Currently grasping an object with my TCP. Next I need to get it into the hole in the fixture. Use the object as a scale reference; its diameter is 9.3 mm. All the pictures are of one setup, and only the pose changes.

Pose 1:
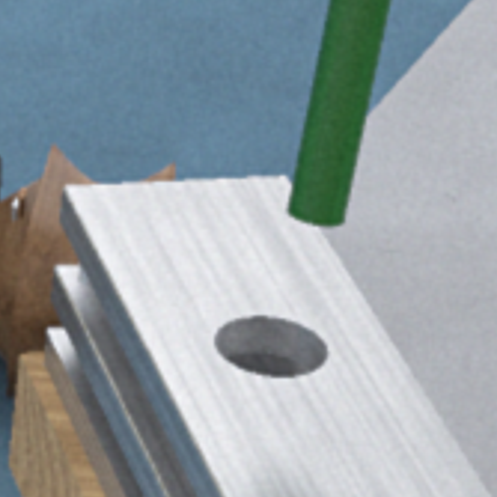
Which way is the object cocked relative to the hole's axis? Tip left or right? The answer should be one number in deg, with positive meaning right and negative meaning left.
-3

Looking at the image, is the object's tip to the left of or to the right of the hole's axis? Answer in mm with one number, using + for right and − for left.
3.7
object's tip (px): [315, 215]
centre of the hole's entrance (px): [271, 346]
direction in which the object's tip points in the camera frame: [-0.15, 0.91, 0.39]
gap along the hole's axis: 27.8 mm

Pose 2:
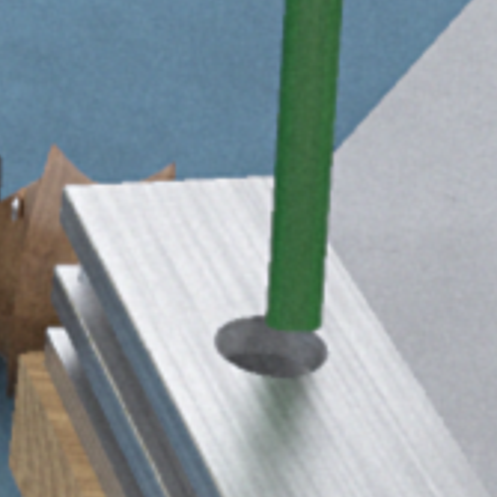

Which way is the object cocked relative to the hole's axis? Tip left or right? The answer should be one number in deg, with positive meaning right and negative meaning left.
5

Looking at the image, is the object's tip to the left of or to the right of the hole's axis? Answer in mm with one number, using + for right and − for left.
3.0
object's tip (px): [293, 324]
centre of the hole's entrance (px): [271, 346]
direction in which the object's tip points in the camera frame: [-0.03, 0.96, 0.28]
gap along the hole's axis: 3.7 mm

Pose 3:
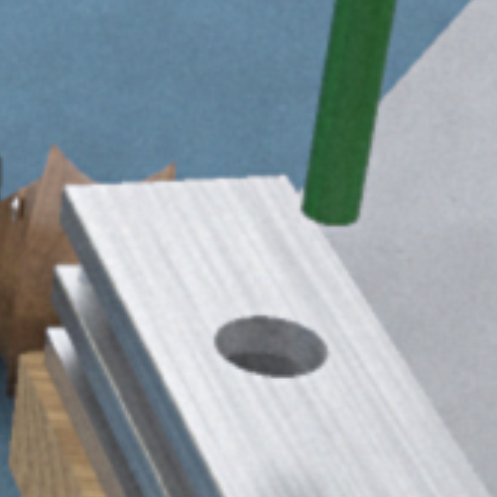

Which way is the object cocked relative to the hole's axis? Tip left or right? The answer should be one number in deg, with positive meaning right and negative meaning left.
0

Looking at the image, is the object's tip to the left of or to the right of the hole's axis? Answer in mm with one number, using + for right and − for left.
5.9
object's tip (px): [330, 211]
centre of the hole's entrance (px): [271, 346]
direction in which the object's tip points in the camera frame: [-0.09, 0.84, 0.54]
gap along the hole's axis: 28.4 mm
